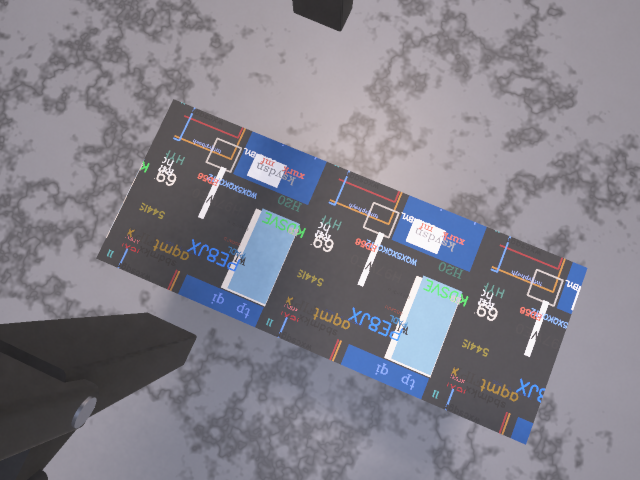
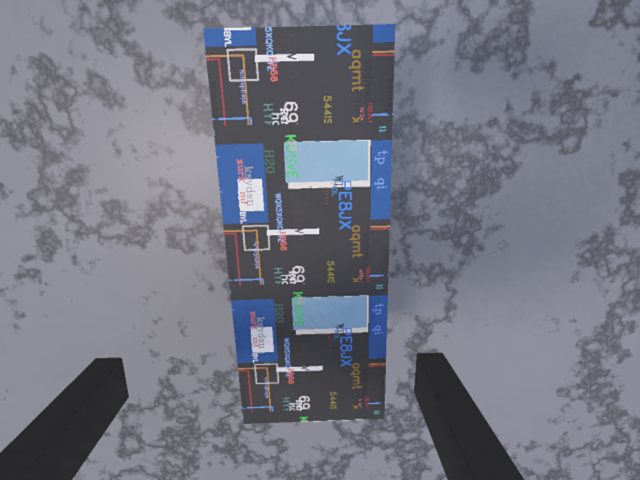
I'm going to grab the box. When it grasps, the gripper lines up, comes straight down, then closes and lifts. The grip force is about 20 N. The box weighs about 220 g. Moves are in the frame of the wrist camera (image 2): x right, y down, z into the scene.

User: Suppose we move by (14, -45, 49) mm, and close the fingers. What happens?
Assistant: It's held firmly, and lifts cleanly.

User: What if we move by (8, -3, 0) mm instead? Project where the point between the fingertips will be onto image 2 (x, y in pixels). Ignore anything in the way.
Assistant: (294, 365)
